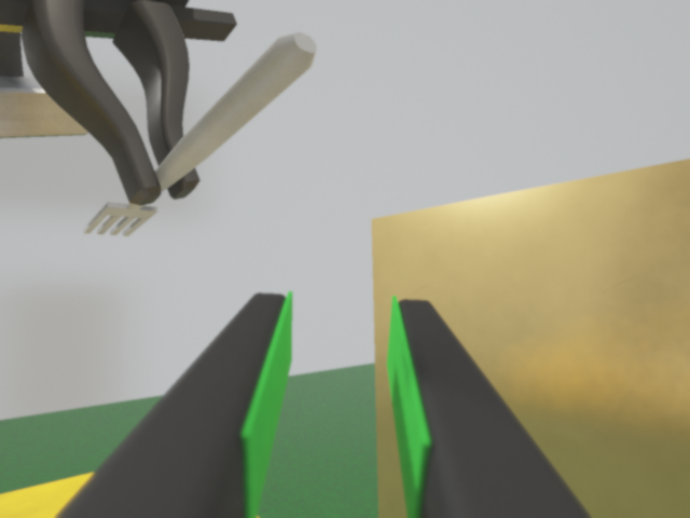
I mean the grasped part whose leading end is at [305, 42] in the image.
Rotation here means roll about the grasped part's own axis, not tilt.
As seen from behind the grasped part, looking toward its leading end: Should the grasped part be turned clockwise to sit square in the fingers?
Yes
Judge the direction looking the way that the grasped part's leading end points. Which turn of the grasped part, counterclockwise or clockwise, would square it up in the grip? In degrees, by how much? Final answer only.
17.1° clockwise
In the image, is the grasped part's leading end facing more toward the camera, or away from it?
Toward
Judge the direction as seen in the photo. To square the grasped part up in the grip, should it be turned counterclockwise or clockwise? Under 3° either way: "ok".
Counterclockwise
